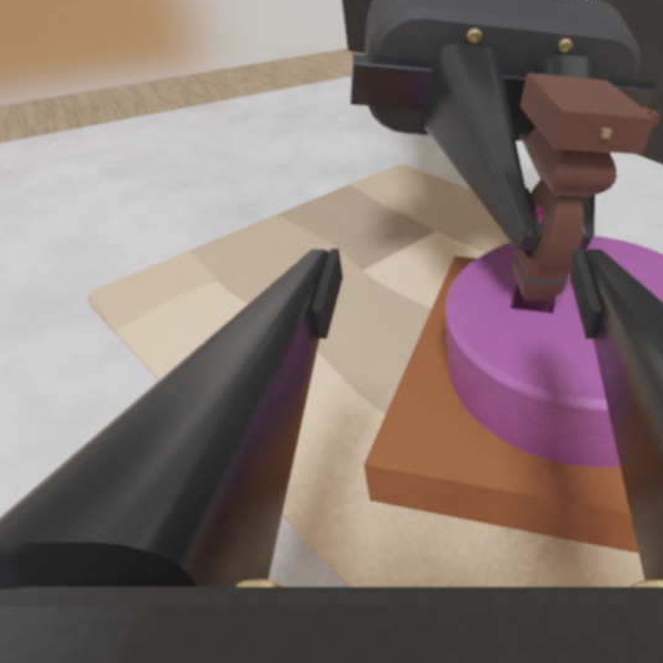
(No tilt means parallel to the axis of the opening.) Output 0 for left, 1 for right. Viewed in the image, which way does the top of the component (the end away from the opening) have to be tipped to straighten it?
0
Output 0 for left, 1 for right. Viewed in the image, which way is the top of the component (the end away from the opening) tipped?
1
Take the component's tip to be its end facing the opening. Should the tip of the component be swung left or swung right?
It should be swung right.
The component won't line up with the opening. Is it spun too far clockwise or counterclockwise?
It's spun 23.9° too far counterclockwise.
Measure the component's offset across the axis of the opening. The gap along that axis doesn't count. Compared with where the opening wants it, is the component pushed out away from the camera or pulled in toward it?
Pulled in
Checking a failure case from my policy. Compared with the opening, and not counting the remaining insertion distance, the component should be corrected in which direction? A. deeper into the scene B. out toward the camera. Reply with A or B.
A
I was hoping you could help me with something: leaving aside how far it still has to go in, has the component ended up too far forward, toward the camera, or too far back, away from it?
forward
